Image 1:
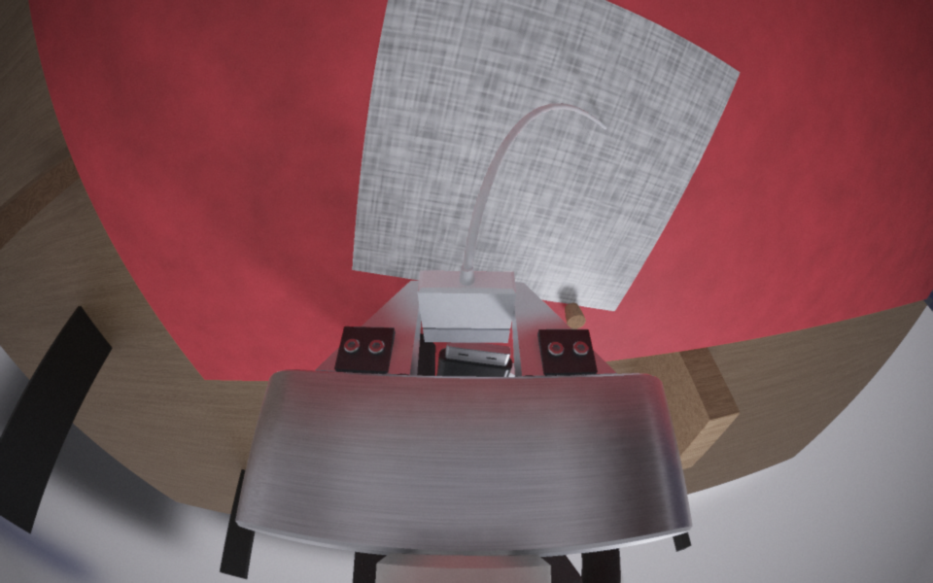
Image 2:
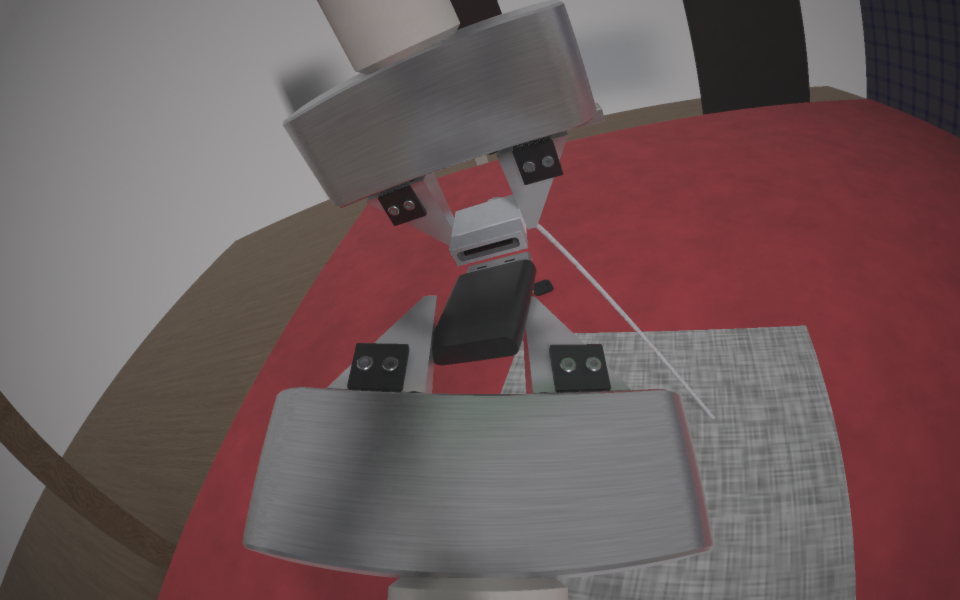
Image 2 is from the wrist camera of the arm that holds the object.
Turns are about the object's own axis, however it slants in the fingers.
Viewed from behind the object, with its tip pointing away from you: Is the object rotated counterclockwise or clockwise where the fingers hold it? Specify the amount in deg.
25 degrees counterclockwise
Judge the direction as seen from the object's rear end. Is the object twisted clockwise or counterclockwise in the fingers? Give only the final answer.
Counterclockwise
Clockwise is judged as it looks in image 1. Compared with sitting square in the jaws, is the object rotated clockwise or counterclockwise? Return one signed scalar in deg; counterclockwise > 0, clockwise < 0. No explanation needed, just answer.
-25
